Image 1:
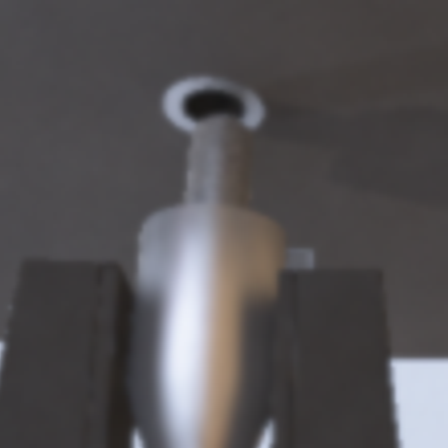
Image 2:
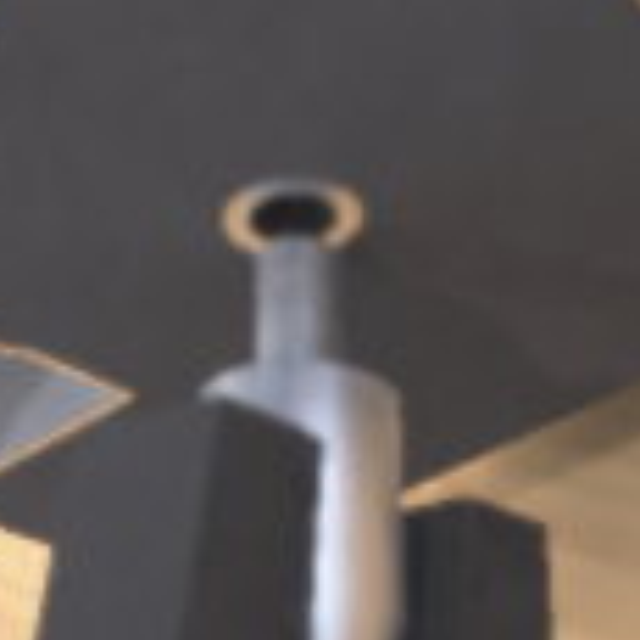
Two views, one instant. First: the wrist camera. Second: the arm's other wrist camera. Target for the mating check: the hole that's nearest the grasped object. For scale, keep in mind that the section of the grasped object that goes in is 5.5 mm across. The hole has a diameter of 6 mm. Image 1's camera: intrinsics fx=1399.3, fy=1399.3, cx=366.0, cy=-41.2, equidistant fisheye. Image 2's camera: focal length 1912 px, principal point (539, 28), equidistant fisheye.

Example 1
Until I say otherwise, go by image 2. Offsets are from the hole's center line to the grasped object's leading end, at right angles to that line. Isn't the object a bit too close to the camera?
No
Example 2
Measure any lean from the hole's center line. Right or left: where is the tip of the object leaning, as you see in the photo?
right
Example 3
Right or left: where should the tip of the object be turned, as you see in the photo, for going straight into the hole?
left
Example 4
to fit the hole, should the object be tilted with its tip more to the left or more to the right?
left
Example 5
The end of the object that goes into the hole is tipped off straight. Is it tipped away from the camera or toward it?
toward
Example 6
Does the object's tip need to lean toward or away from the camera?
It needs to lean away from the camera.
